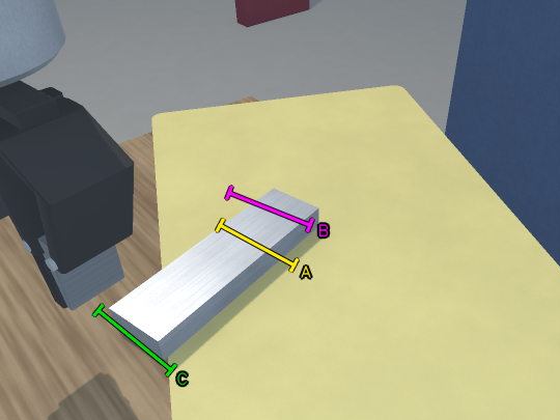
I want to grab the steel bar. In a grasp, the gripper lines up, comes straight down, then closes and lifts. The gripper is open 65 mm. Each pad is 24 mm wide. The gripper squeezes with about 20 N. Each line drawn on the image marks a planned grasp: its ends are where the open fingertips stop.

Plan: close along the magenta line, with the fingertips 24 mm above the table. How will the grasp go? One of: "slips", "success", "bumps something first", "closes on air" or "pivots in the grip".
closes on air
